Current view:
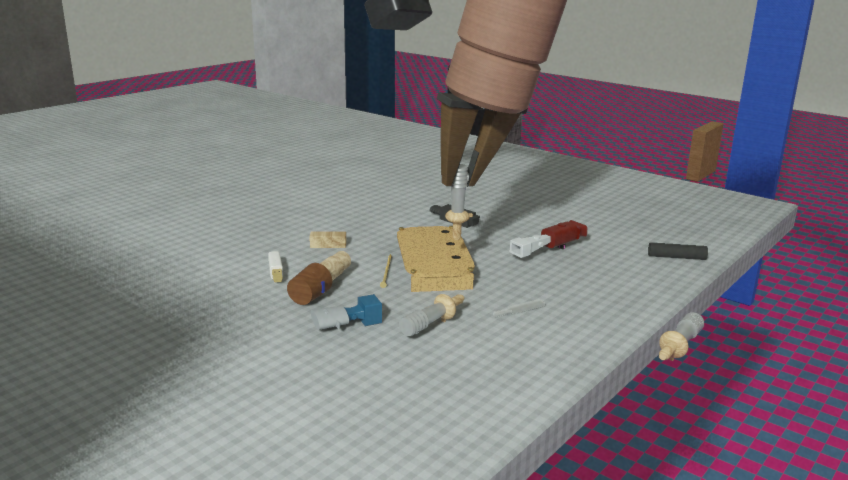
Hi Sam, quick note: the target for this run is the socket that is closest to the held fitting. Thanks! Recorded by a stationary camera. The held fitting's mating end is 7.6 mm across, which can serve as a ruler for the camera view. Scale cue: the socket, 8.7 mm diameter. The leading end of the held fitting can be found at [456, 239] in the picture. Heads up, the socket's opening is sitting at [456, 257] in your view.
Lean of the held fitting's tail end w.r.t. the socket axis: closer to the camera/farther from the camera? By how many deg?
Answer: 0°
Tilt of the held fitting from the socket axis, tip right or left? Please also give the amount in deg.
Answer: 0°
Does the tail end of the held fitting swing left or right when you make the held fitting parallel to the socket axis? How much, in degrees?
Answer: 0°
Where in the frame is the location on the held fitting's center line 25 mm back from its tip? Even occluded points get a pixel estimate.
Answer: [457, 212]
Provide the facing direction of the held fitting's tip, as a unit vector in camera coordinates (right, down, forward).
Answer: [-0.01, 0.93, 0.38]
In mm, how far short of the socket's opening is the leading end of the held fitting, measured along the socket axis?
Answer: 17 mm
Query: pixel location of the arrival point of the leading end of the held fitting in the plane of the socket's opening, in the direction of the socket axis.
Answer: [456, 257]
